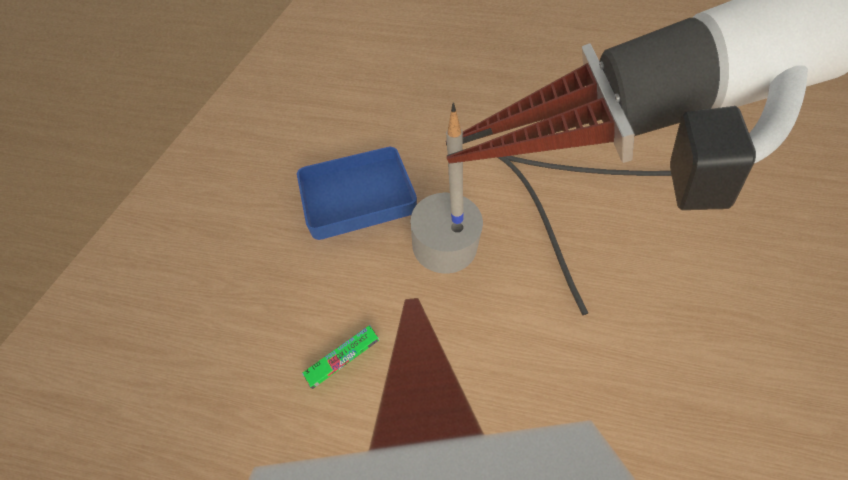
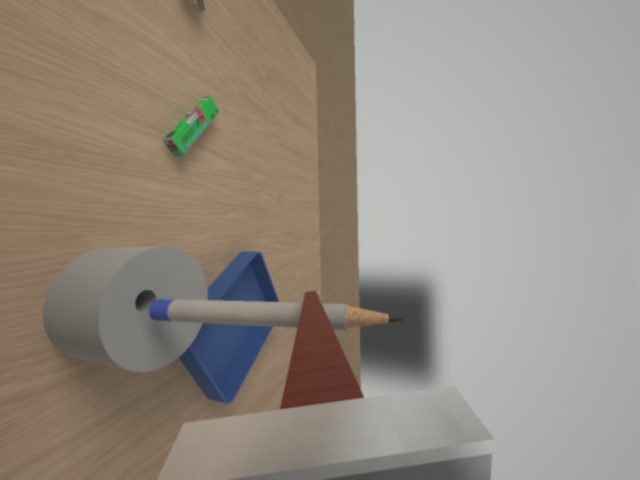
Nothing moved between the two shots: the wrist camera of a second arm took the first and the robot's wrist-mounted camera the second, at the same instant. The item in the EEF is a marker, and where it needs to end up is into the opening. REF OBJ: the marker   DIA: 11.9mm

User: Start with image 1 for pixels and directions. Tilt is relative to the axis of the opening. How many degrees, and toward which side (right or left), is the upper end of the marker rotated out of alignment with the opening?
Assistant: 5° to the left
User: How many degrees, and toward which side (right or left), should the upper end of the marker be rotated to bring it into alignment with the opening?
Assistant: 5° to the right
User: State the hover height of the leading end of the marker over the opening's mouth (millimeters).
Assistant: 6.7
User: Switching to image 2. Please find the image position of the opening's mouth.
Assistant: (145, 301)
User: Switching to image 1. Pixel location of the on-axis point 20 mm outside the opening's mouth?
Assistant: (458, 215)
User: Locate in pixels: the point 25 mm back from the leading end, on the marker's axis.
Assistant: (456, 204)
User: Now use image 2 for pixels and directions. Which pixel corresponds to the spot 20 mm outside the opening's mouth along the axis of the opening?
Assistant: (172, 303)
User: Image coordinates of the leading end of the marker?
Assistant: (156, 309)
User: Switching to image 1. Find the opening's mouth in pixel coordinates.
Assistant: (457, 227)
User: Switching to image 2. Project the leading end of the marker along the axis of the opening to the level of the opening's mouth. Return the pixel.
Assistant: (147, 308)
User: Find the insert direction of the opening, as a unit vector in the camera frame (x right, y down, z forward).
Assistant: [-0.94, 0.01, 0.35]
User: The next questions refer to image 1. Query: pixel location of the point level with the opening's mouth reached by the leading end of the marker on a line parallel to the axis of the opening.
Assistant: (456, 223)
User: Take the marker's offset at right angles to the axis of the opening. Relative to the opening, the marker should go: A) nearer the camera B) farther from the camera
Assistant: A
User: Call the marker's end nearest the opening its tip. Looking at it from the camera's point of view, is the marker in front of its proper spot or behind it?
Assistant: behind
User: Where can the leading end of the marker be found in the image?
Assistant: (457, 219)
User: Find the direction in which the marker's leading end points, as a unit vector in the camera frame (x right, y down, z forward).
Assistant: [0.10, 0.53, 0.84]
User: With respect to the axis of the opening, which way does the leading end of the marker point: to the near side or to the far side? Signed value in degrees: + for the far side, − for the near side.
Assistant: 1
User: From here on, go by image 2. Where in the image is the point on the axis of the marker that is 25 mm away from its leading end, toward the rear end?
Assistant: (193, 311)
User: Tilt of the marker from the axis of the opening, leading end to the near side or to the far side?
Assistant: near side
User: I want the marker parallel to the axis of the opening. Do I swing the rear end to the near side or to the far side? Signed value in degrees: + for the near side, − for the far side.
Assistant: 5
